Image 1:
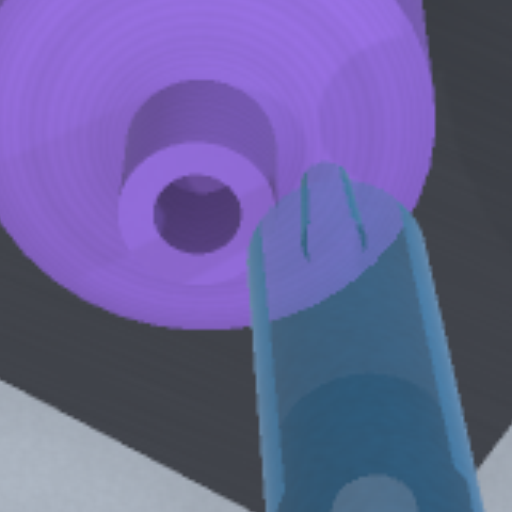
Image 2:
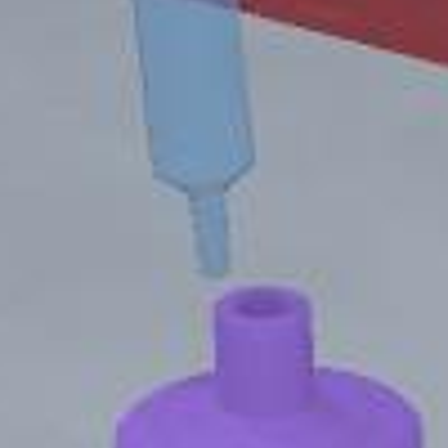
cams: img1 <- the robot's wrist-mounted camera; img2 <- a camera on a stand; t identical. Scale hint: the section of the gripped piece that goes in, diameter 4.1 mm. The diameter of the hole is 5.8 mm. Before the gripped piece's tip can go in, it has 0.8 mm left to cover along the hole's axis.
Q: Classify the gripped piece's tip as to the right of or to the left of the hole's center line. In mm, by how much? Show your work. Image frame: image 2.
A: Tip at (215, 273), hole at (261, 307)
Gap along the axis ≈ 0.8 mm
Pushed straight in, it lands at (216, 280)
Its miss has a component of 44.2 px to the left
Scale that way ≈ 9.45 px/mm
Offset = 44.2 / 9.45 = 4.7 mm
Answer: 4.7 mm left

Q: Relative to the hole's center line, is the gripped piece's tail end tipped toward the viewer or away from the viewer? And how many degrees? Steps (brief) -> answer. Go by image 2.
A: If it were straight, the gripped piece would be seen about 66° from end-on
It's seen about 67° from end-on
Its tail end leans 67 - 66 = 1° away from the viewer, so its tip points toward the viewer
Answer: 1° away

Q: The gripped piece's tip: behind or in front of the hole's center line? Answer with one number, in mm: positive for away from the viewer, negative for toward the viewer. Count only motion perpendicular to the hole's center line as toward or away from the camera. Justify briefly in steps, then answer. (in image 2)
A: Image 2: tip at (215, 273), hole at (261, 307)
Image 1: tip at (325, 185), hole at (197, 214)
Let g be the gap along the axis, d the offset away from image 2's camera, and s the offset to the right in image 2
s ≈ -4.7 mm
In image 2 it looks 3.8 mm out along the axis: 0.91 g + 0.42 d = 3.8
In image 1 it looks 8.2 mm across the axis (right is positive): 0.98 d - 0.2 s = 8.2
Solving: g = 0.8 mm, d = 7.4 mm
Answer: 7.4
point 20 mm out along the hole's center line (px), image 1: (188, 361)
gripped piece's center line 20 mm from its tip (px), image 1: (344, 315)
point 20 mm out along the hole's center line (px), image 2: (253, 131)
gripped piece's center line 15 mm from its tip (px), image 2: (201, 142)
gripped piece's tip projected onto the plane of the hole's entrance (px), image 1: (325, 179)
